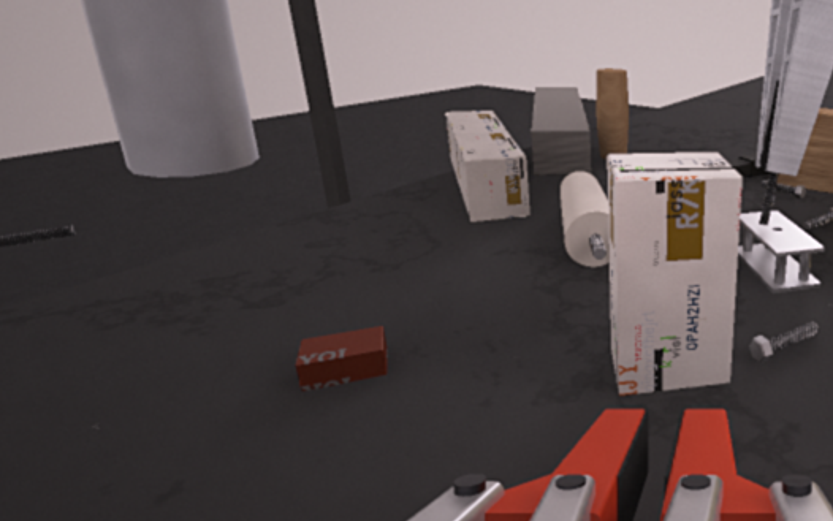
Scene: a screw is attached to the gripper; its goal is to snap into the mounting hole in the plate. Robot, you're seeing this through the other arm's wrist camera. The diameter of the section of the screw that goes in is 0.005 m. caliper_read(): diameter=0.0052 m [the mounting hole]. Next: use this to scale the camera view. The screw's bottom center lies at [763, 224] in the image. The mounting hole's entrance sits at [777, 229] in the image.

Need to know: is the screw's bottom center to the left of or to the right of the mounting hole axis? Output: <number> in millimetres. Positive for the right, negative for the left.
-7

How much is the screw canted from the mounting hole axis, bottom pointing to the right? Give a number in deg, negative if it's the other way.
-7

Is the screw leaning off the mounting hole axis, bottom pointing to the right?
no

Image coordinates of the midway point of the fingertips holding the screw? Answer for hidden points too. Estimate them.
[775, 171]

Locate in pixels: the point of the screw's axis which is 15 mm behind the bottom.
[770, 192]

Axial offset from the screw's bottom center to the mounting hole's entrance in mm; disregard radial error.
3 mm

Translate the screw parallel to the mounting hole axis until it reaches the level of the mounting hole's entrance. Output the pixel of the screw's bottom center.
[763, 230]
